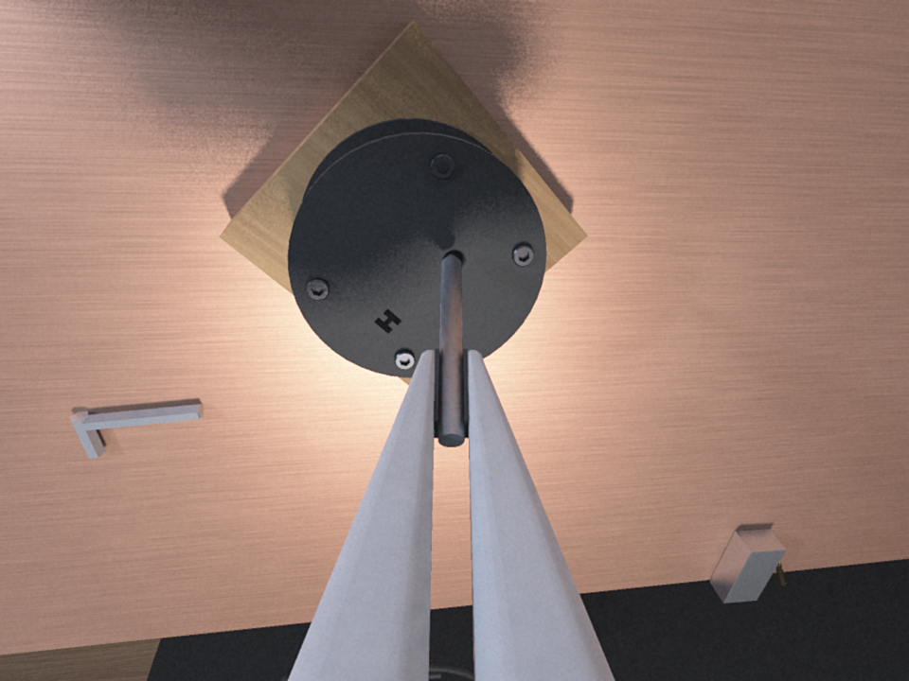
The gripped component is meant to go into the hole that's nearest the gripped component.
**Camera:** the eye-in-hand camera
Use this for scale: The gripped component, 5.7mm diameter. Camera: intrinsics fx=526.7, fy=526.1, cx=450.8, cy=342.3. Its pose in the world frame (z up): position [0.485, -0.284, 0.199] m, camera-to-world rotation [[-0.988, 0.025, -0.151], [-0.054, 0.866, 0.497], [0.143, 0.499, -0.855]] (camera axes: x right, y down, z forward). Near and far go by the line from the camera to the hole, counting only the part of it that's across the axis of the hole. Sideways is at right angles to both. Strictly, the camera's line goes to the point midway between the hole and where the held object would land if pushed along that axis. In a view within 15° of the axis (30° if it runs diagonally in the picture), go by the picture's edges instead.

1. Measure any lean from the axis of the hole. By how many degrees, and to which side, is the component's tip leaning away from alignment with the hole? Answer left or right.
14 degrees, right
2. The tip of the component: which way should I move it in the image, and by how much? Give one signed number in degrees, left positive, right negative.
14°
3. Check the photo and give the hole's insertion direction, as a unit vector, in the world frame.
[0.00, 0.00, -1.00]
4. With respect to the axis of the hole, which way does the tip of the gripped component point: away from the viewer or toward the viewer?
Toward
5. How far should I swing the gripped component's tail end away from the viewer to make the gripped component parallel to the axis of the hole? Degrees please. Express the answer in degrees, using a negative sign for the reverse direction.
-15
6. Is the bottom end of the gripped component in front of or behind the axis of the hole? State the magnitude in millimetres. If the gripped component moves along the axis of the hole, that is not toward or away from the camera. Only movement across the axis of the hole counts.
In front, 3.9 mm
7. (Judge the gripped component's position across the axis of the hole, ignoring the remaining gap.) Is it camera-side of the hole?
Yes.
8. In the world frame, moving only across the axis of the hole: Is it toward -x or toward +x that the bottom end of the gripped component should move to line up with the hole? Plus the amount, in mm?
-x, 1.9 mm
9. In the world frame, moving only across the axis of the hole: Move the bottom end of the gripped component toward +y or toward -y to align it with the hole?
+y
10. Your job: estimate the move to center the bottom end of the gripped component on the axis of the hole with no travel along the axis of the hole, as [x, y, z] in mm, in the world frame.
[-1.9, 3.5, 0.0]
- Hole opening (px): (454, 260)
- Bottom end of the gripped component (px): (451, 256)
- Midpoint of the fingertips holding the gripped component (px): (451, 358)
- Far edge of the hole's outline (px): (457, 269)
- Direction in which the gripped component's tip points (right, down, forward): [0.00, -0.76, 0.66]
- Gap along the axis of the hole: 5.5 mm
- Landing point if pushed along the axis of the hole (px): (448, 249)
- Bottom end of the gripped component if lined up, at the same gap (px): (456, 267)
